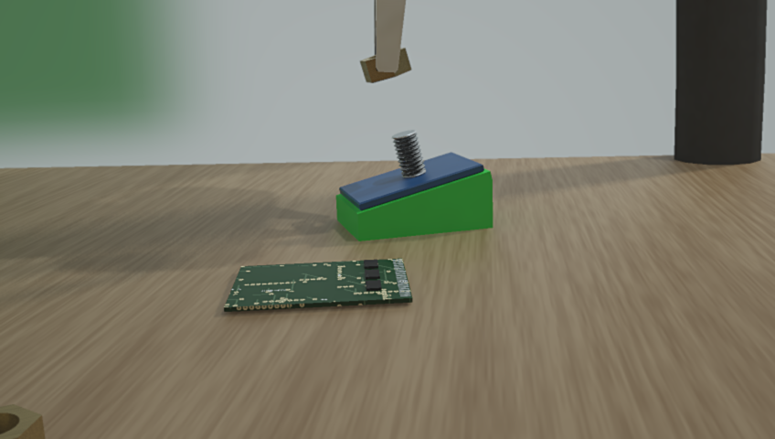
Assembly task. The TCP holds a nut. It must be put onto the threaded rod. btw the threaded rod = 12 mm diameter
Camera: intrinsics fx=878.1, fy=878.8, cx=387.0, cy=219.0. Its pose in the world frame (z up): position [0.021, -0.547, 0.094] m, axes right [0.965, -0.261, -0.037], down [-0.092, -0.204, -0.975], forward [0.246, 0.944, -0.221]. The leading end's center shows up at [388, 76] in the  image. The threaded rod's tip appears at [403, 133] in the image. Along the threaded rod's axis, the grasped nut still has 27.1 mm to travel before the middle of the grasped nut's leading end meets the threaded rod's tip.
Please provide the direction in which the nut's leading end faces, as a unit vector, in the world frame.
[0.26, -0.03, -0.97]
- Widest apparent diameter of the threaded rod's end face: 25 px
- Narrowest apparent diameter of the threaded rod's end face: 5 px

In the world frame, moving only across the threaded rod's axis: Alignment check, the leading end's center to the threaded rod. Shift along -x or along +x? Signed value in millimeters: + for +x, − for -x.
0.4
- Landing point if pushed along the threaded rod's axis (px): [403, 134]

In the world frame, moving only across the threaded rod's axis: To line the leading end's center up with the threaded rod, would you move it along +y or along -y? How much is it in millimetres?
+y, 0.9 mm
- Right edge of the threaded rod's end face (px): [415, 130]

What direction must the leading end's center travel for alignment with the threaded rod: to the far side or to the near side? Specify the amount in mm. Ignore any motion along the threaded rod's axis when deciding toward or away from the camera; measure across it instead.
Hard to tell from this view: somewhere between 4.0 mm to the near side and 7.0 mm to the far side. I'd look again from closer, or from another side.
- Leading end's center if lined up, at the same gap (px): [389, 76]

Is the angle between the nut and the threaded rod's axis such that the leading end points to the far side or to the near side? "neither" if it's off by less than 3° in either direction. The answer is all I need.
neither

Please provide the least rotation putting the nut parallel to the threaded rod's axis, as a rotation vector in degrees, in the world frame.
[1, 2, 0]
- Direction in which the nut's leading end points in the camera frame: [0.29, 0.92, 0.25]
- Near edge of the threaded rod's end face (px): [404, 135]

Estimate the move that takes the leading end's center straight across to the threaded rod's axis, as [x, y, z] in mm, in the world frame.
[0.4, 0.9, 0.1]
